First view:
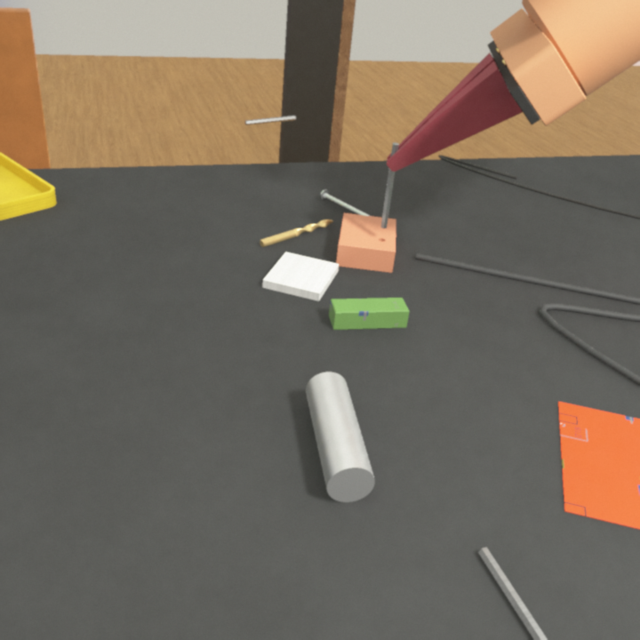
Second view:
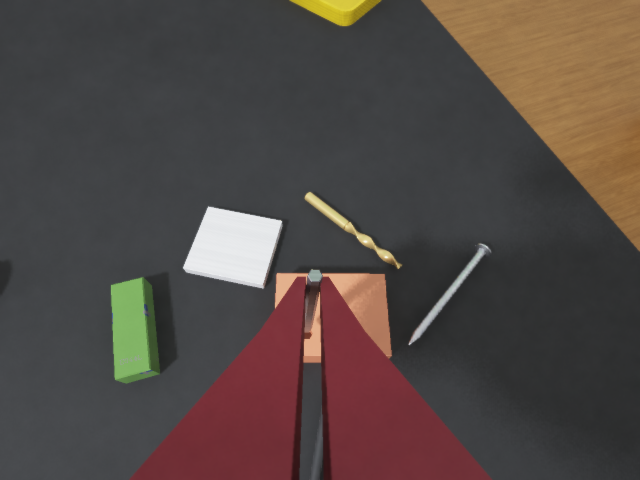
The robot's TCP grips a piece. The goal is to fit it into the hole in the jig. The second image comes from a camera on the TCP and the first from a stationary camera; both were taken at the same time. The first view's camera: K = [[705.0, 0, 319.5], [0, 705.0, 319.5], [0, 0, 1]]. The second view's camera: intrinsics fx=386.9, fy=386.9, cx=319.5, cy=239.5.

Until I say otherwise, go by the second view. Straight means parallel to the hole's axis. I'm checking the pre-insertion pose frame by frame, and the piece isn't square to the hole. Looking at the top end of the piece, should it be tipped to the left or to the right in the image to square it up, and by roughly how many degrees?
To the left, about 3°
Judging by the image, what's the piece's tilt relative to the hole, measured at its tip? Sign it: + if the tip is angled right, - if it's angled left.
-3°
